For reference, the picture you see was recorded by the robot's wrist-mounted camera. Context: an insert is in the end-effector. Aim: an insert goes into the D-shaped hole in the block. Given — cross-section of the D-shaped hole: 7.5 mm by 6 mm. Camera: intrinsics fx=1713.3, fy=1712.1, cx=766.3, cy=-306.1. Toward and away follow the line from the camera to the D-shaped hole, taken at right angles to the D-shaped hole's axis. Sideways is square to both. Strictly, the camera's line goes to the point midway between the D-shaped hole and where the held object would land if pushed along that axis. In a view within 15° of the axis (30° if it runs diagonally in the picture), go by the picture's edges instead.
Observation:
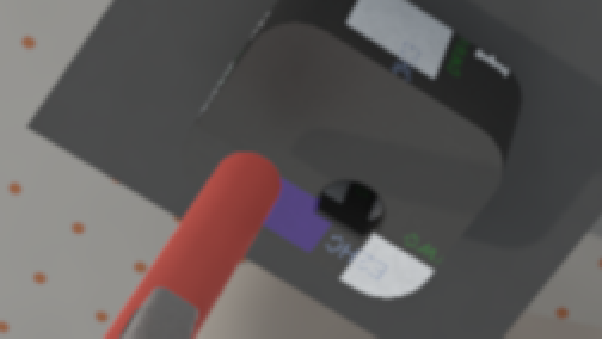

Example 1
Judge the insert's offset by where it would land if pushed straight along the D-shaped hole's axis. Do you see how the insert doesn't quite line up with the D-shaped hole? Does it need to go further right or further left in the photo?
It needs to go further right.
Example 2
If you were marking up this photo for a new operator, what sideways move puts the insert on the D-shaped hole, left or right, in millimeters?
Right, 11.5 mm
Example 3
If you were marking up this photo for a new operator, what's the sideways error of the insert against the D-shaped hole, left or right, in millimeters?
Left, 11.5 mm
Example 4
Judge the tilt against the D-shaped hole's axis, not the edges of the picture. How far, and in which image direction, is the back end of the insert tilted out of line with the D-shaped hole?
3° to the left
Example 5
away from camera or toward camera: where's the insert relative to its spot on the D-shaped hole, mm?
toward camera, 4.2 mm
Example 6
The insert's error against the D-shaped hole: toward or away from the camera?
Toward
